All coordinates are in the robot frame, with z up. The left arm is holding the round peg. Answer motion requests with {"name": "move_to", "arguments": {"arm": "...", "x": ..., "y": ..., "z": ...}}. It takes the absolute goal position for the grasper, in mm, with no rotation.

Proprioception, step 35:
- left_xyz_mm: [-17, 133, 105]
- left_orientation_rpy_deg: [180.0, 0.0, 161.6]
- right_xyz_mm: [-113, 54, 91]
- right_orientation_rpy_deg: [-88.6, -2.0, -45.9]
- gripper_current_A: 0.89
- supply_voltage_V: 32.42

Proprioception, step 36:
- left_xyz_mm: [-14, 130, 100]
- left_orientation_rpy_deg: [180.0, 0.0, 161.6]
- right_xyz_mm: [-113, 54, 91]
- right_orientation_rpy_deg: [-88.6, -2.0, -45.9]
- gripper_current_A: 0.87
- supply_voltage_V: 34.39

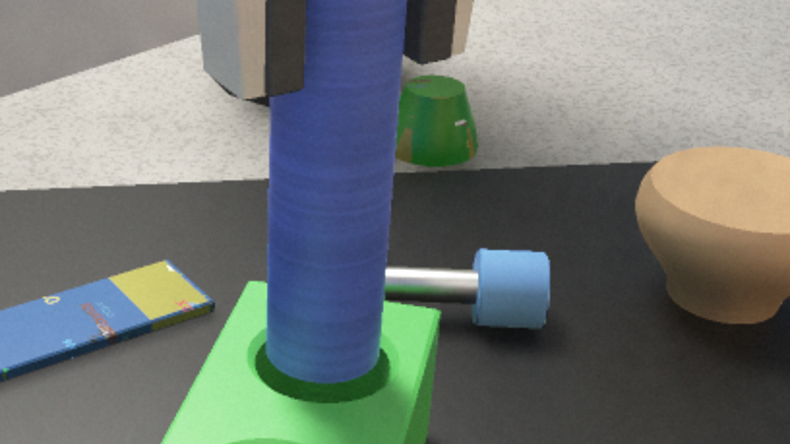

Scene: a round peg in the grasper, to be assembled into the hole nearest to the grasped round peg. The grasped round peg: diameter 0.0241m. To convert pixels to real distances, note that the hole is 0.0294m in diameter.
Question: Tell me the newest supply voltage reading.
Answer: 34.39 V
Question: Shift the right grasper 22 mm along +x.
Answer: {"name": "move_to", "arguments": {"arm": "right", "x": -91, "y": 54, "z": 91}}
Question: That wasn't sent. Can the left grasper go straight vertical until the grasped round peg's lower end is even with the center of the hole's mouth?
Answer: {"name": "move_to", "arguments": {"arm": "left", "x": -14, "y": 130, "z": 96}}
